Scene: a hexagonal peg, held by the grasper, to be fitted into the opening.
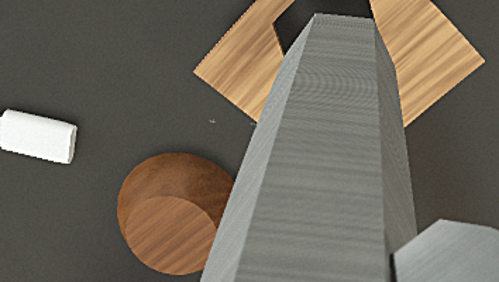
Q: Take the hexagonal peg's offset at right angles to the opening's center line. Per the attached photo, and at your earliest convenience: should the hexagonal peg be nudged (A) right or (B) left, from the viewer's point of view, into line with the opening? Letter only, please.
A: B
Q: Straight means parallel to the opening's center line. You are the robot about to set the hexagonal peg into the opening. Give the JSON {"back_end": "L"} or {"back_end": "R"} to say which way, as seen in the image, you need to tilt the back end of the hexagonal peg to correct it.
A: {"back_end": "R"}
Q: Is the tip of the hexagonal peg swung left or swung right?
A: It's swung right.
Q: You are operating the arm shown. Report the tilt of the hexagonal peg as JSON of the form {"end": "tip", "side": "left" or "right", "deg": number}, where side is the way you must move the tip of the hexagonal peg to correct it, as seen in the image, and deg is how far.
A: {"end": "tip", "side": "left", "deg": 3}
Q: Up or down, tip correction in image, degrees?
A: Down 2°
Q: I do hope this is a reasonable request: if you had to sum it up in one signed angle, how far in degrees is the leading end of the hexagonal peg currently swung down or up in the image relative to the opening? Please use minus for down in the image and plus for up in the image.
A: +2°
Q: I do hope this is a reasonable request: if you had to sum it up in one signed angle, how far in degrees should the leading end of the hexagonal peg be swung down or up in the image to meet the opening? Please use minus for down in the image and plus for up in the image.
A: -2°
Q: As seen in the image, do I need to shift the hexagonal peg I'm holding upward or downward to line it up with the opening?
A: upward
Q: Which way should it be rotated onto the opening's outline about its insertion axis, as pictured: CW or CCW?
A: CW
